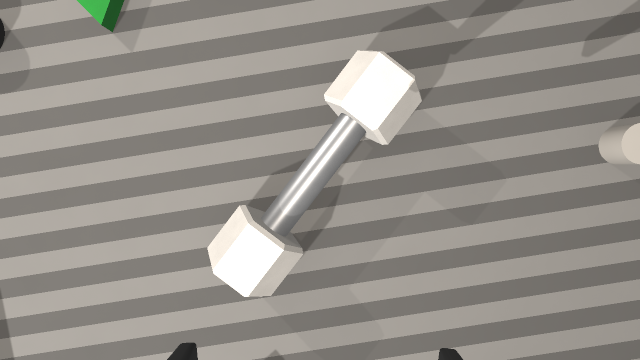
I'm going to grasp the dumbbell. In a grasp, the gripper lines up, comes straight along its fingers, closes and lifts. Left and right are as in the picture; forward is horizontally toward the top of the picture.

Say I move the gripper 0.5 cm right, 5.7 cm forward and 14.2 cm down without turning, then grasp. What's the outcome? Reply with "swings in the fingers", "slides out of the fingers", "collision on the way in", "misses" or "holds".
slides out of the fingers
